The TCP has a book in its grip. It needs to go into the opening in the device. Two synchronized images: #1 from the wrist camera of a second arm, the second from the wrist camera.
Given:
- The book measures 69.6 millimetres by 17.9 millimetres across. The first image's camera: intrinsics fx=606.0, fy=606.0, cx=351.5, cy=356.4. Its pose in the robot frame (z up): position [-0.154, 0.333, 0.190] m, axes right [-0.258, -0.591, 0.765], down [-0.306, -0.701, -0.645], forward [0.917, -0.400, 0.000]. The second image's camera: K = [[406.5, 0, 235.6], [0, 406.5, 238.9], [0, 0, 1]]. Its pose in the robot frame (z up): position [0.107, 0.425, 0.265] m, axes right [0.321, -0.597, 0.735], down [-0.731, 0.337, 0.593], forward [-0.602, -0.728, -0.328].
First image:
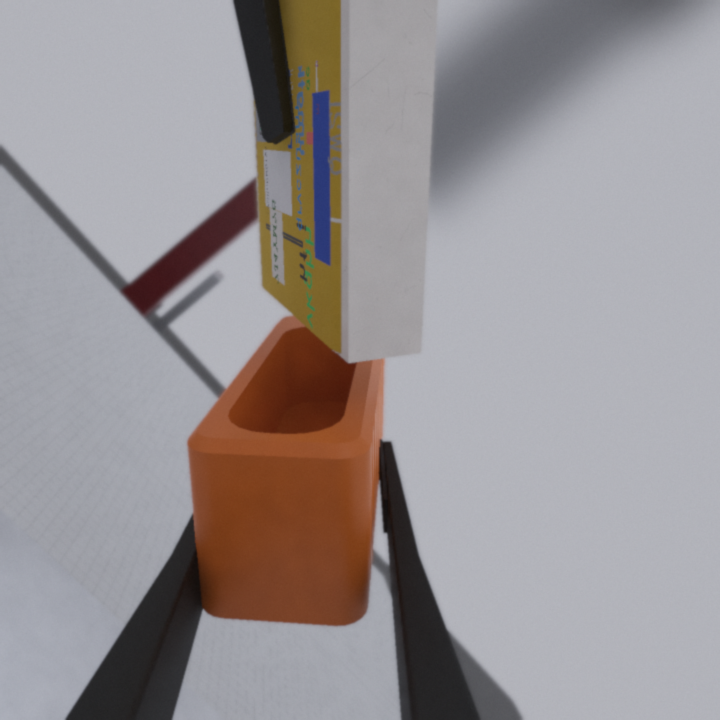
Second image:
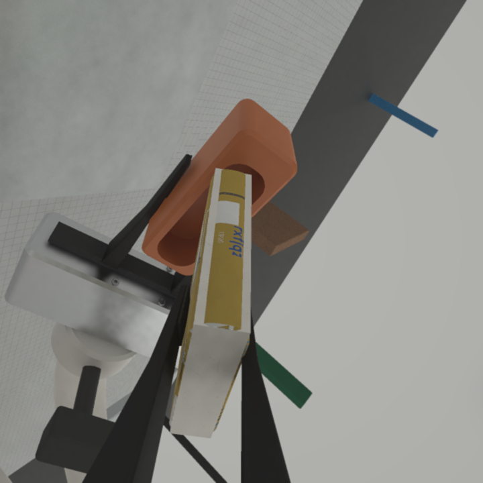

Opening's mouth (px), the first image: (307, 366)
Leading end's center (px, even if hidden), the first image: (326, 312)
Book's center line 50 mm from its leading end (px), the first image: (323, 92)
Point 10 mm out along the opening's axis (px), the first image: (307, 327)
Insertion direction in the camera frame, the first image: [-0.01, 0.95, 0.31]
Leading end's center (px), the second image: (219, 230)
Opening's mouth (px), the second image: (207, 220)
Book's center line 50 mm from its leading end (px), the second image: (211, 311)
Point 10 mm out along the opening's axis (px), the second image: (206, 232)
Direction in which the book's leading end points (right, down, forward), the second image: [0.03, -0.65, 0.76]
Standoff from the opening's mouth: 1.20 cm
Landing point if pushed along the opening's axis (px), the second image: (221, 215)
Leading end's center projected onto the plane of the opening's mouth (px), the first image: (326, 359)
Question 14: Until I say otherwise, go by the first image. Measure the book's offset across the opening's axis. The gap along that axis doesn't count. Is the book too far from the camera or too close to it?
Too far from the camera, by 5.9 mm.
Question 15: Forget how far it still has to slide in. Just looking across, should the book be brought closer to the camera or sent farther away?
closer
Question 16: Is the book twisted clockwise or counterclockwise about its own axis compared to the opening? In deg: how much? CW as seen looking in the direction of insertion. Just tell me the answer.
Counterclockwise, 27°
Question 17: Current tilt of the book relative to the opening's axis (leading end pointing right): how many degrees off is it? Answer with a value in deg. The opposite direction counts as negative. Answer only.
0
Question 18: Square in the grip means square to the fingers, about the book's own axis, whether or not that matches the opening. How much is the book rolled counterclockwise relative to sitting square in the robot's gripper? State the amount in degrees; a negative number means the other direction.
-12
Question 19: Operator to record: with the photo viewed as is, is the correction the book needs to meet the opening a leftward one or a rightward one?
Leftward
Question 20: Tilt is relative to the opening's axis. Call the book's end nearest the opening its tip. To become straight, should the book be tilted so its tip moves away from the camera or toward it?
It should be tilted so its tip moves toward the camera.
